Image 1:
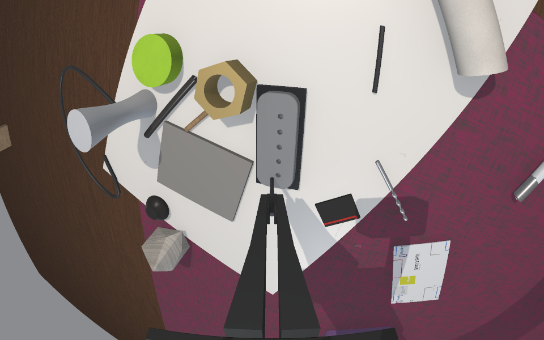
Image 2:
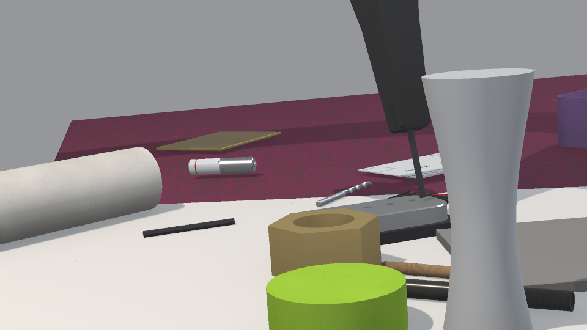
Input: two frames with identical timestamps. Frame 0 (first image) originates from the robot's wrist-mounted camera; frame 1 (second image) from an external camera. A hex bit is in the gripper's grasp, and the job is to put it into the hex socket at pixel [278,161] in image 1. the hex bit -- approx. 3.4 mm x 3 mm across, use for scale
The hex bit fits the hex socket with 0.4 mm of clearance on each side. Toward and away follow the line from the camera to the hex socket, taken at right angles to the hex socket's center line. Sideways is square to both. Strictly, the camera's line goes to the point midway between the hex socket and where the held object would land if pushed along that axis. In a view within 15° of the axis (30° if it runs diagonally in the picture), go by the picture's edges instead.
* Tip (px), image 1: [272, 178]
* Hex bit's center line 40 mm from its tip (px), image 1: [272, 209]
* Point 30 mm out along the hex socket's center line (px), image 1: [266, 180]
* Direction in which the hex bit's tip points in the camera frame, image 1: [0.00, -0.45, 0.89]
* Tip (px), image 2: [423, 197]
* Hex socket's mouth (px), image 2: [390, 203]
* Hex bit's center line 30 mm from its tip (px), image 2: [410, 134]
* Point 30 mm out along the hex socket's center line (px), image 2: [387, 139]
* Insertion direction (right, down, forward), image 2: [0.07, 0.98, 0.17]
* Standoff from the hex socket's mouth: 1.6 mm
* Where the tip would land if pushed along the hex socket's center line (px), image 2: [423, 201]
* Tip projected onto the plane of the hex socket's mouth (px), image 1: [272, 177]
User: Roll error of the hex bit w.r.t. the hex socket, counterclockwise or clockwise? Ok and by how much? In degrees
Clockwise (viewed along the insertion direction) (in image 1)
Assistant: Can't tell exactly from this view: probably between 18.0° clockwise and 32.0° counterclockwise. I'd look again from closer, or from another side.
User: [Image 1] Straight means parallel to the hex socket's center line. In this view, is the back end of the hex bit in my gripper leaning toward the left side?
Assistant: No
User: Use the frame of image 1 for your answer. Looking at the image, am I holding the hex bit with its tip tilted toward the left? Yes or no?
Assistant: Yes
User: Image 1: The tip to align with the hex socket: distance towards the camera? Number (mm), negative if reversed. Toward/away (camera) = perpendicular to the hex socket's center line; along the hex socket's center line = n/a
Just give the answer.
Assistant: 14.9
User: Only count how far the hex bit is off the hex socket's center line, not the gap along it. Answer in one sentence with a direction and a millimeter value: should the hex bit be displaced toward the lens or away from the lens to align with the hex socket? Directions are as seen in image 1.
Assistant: It should be displaced 14.9 mm toward the lens.
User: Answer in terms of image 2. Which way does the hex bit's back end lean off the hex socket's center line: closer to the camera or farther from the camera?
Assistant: Farther
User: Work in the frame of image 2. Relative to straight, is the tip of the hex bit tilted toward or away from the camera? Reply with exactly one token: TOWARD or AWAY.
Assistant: TOWARD
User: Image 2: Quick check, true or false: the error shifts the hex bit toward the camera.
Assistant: False
